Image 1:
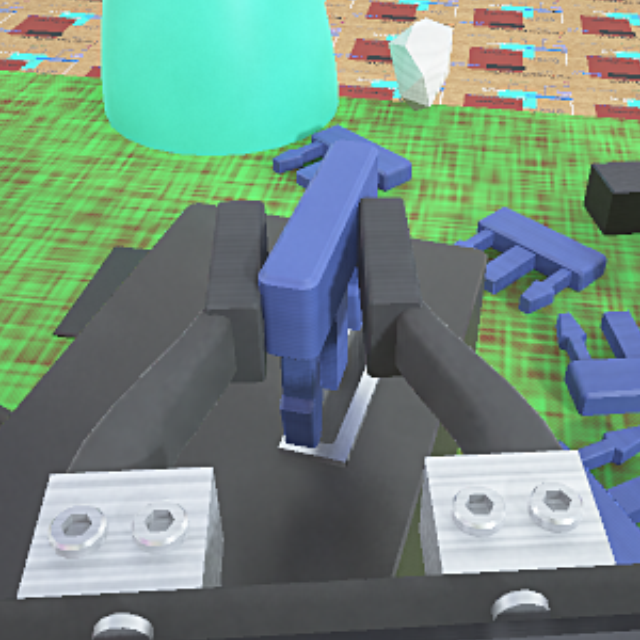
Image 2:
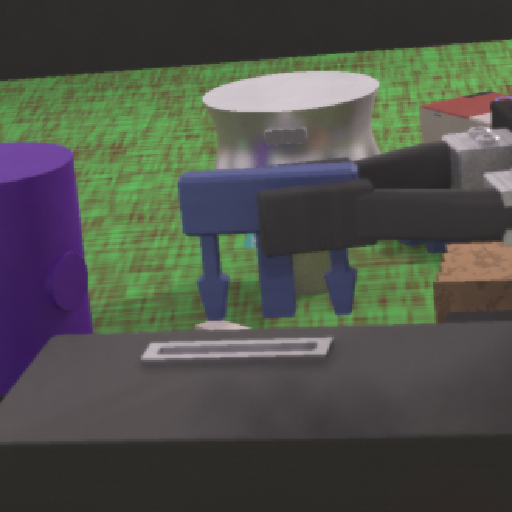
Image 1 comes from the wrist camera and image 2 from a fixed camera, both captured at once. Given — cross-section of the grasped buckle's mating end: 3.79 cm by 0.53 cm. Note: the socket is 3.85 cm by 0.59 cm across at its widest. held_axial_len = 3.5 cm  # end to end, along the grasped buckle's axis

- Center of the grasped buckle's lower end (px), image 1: [327, 375]
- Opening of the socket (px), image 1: [348, 370]
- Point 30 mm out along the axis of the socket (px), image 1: [349, 238]
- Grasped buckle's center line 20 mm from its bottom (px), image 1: [326, 283]
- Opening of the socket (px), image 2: [236, 348]
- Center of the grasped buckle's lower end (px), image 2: [280, 314]
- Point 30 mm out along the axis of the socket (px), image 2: [225, 227]
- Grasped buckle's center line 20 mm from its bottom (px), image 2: [272, 233]
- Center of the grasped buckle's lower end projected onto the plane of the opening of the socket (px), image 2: [283, 347]
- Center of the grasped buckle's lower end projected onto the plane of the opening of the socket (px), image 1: [327, 410]
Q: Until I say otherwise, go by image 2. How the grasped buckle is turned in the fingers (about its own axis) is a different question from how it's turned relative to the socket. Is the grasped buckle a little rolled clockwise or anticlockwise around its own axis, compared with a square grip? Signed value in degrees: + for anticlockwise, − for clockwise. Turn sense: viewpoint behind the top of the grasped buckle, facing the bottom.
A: -17
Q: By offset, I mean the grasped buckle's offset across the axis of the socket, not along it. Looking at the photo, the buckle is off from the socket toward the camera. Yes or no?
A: Yes
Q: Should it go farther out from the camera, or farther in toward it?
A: Farther out from the camera, 2.7 mm.
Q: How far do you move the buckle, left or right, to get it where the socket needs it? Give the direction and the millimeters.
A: 11.0 mm left
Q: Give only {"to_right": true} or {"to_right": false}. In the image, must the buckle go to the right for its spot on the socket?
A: {"to_right": false}
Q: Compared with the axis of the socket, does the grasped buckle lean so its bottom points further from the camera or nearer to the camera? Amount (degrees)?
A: 0°
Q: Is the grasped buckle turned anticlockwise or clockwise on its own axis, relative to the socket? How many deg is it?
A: 3° anticlockwise
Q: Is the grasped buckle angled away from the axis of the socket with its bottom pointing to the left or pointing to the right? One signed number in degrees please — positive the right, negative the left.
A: 0
